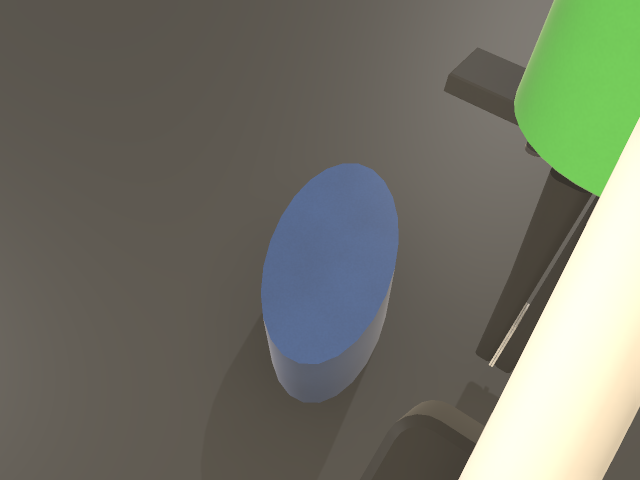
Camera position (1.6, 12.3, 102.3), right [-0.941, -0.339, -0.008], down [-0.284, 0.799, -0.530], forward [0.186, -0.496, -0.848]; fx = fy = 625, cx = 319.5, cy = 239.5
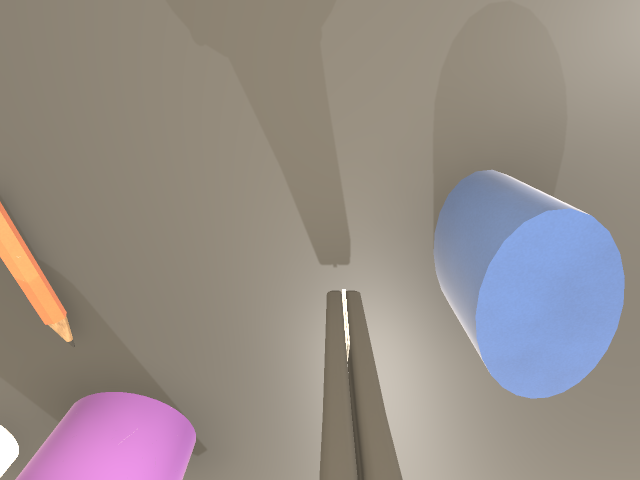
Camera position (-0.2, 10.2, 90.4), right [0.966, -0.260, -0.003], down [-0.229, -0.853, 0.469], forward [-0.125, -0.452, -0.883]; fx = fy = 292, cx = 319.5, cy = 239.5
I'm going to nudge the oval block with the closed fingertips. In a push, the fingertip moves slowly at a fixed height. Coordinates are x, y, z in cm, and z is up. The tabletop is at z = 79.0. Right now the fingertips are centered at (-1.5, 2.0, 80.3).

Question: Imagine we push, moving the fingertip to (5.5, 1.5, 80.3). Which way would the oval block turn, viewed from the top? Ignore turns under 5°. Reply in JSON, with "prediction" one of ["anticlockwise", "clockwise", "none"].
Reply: {"prediction": "none"}
